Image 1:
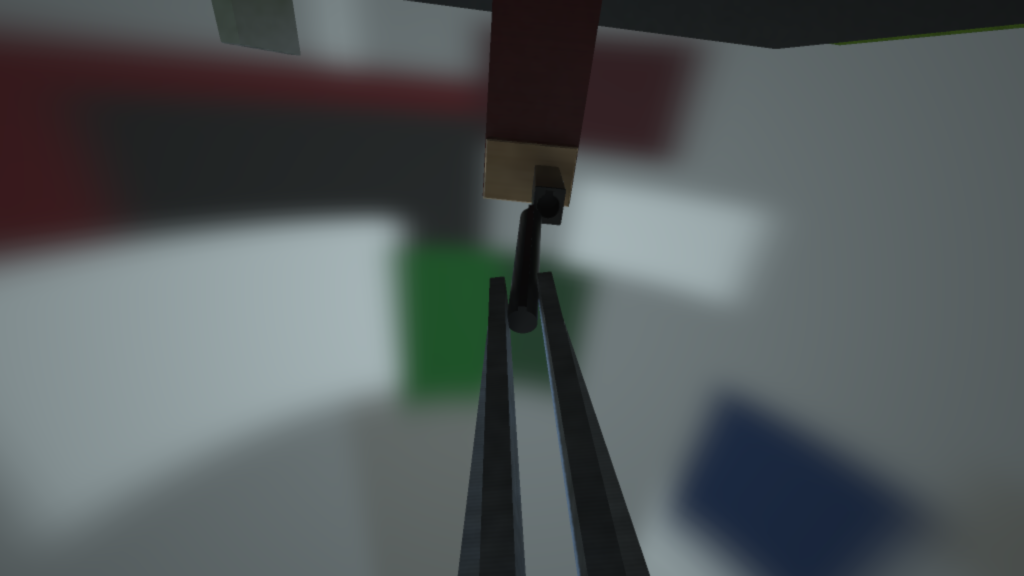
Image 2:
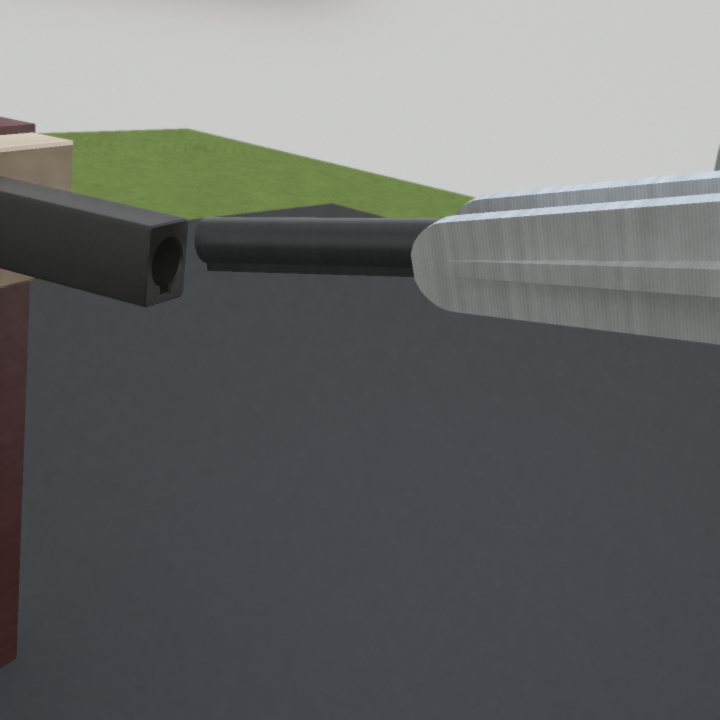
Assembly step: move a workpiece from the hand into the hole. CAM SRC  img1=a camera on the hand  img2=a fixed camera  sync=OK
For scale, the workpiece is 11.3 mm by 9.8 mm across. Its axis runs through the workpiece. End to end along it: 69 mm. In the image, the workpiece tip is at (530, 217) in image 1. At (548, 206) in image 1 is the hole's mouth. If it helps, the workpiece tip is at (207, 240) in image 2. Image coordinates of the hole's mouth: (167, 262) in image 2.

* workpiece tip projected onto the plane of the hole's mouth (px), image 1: (530, 214)

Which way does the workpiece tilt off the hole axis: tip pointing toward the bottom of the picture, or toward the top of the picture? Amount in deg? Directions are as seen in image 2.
10° down

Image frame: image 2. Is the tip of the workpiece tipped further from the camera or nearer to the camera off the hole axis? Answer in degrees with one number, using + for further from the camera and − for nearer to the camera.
2

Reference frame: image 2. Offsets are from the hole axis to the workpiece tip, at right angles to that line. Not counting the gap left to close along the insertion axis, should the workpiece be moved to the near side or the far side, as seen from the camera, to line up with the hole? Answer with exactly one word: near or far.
near

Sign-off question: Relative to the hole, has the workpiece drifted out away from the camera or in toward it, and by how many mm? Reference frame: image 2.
Out away from the camera, 5.9 mm
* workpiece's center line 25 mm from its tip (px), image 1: (528, 246)
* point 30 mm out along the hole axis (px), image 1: (550, 227)
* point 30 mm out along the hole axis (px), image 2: (291, 293)
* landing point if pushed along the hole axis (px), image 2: (189, 235)

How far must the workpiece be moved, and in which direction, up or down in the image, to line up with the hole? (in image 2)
6.6 mm down

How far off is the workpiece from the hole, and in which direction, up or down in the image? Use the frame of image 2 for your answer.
6.6 mm up
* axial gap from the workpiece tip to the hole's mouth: 4.6 mm
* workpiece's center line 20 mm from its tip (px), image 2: (289, 241)

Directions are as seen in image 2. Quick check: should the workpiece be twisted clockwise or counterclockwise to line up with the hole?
clockwise

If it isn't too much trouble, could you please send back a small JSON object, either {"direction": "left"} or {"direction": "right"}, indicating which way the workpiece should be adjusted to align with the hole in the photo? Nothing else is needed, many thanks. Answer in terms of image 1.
{"direction": "right"}
